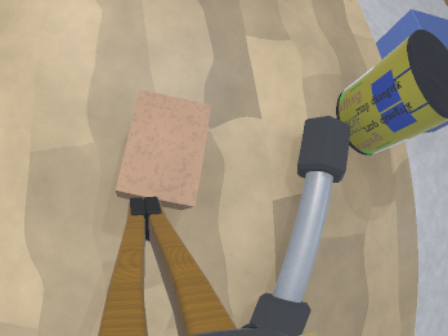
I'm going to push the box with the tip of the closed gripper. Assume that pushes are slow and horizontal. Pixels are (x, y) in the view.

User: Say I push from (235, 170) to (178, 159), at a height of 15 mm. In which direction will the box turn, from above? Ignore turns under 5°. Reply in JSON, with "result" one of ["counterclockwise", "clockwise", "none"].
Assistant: {"result": "none"}

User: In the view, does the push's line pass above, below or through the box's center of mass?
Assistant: Through it

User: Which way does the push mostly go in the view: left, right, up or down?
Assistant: left
